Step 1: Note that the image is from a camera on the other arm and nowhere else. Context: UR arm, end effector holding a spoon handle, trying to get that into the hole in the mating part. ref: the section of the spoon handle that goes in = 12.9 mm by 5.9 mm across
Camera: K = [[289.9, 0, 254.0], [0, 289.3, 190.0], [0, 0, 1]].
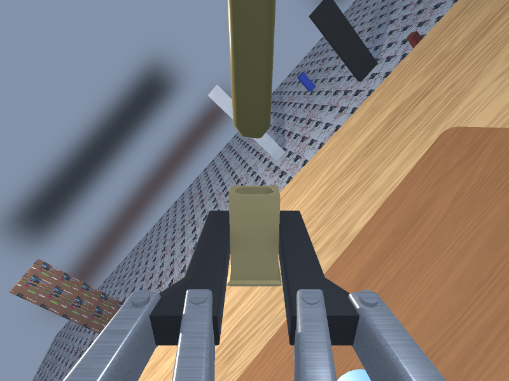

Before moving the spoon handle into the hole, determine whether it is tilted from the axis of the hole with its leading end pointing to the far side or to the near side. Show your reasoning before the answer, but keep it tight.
If it were straight, the spoon handle would be seen about 82° from end-on
It's seen about 60° from end-on
Its rear end leans 82 - 60 = 22° to the near side, so its leading end points to the far side
Answer: Far side

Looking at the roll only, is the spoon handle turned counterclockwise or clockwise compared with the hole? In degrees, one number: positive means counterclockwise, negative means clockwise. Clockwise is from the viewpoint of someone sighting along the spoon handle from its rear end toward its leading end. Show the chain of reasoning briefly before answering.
Across its leading end, its midline runs from (241, 133) to (262, 136)
Matched to the hole, that would run from (240, 135) to (262, 135)
So it's rolled about 13° clockwise
Answer: -13

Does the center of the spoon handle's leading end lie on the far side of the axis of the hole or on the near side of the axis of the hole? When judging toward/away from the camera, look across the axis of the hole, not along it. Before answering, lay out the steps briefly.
Leading end at (251, 135), hole at (254, 190)
Gap along the axis ≈ 21.4 mm
Pushed straight in, it lands at (251, 192)
Its miss has a component of 2.1 px to the near side
Scale that way ≈ 0.88 px/mm
Offset = 2.1 / 0.88 = 2.4 mm
Answer: Near side
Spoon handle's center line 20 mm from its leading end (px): (251, 77)
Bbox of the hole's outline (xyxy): [235, 187, 273, 194]
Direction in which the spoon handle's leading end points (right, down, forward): [0.00, 0.76, 0.65]
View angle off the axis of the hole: 71°
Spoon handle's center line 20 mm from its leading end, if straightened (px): (251, 73)
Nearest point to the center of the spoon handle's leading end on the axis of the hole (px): (254, 134)
